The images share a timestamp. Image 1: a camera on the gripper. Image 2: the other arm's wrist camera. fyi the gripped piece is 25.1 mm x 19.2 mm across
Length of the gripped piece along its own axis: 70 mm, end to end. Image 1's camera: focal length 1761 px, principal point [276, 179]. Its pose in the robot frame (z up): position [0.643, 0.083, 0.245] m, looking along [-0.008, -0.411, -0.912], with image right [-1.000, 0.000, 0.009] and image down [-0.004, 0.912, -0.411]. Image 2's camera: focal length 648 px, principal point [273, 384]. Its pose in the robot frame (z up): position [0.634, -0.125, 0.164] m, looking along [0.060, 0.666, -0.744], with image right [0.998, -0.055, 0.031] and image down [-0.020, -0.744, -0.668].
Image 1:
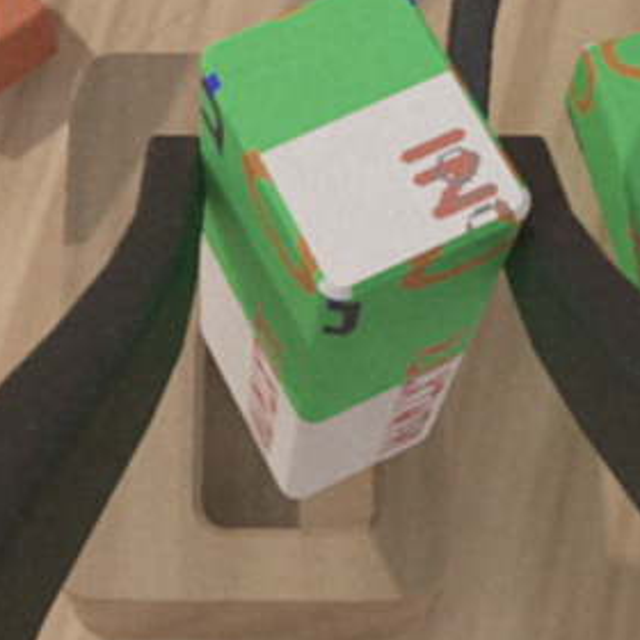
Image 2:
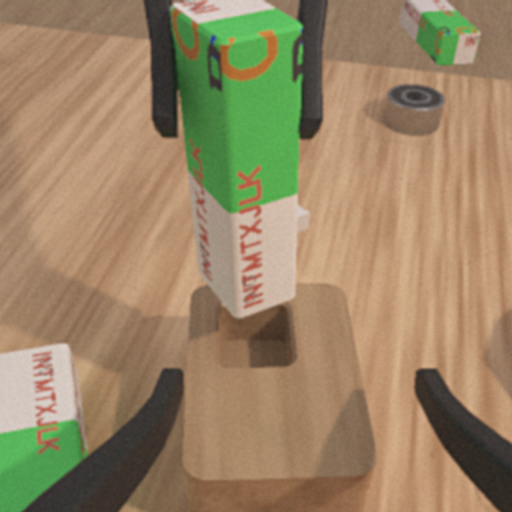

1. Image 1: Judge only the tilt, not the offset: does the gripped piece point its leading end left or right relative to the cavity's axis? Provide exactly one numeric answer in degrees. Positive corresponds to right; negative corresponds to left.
-1.8

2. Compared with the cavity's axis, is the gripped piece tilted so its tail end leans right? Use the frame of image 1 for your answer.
Yes

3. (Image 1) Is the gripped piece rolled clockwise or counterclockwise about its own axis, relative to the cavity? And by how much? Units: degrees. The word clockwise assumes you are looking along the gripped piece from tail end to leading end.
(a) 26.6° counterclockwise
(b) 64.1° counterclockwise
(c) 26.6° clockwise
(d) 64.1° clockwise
a

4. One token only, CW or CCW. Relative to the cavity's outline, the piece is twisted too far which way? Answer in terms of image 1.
CCW

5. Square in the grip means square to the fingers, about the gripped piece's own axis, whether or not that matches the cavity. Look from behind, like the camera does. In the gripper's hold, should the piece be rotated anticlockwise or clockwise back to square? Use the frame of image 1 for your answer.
It should be rotated clockwise by 26.5 degrees.

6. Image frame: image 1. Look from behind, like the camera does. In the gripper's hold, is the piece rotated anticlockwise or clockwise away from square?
It's rotated anticlockwise by 26.5 degrees.

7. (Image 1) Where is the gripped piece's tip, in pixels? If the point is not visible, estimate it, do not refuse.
[313, 376]

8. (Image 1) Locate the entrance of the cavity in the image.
[288, 419]

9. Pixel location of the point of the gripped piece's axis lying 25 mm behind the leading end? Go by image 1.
[327, 307]

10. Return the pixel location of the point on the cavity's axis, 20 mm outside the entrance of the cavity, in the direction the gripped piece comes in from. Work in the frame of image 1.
[290, 370]

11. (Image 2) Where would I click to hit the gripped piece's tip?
[245, 284]

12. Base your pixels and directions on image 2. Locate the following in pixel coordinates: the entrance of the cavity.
[254, 331]

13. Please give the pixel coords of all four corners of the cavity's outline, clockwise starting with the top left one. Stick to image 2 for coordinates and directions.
[218, 302], [287, 301], [294, 364], [218, 365]

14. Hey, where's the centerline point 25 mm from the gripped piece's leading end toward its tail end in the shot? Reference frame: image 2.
[242, 207]

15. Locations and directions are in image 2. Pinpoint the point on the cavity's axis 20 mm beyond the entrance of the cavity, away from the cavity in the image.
[255, 280]

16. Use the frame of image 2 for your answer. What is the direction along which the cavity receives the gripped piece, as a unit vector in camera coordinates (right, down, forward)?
[-0.03, 0.67, 0.74]

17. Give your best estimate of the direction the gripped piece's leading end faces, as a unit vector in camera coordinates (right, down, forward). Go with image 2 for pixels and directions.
[0.00, 0.68, 0.73]

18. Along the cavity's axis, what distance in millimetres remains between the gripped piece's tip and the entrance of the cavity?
18.2 mm

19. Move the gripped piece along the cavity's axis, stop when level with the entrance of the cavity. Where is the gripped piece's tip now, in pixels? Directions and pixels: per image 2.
[245, 331]

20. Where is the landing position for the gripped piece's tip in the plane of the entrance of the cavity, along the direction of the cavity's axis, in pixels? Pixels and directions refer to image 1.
[309, 420]

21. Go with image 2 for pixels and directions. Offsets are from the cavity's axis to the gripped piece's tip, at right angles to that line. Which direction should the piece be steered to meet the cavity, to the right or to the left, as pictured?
It should be steered to the right.

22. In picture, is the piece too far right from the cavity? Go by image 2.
No

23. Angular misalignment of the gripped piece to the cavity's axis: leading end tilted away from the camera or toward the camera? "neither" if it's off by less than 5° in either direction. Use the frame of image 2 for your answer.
neither
